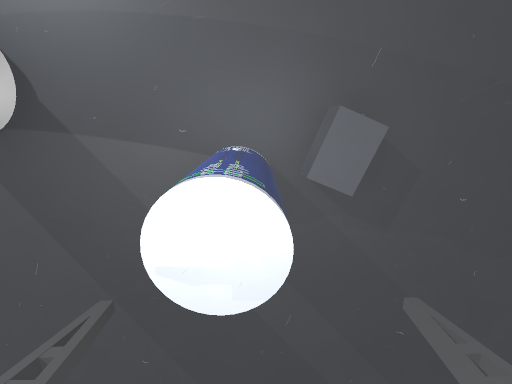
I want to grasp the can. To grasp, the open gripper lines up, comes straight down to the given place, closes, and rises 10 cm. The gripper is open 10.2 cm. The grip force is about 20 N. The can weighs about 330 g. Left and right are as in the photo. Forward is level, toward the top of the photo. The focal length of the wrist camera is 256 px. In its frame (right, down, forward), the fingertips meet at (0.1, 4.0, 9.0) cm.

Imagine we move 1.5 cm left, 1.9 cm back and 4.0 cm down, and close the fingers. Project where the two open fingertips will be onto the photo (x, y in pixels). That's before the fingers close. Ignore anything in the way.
(131, 283) and (325, 281)

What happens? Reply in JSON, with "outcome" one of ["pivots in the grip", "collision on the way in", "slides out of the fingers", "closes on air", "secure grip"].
{"outcome": "slides out of the fingers"}

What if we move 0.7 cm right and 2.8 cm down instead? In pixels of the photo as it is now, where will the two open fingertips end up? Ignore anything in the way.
(161, 262) and (384, 260)

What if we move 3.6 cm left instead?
(14, 305) and (302, 302)
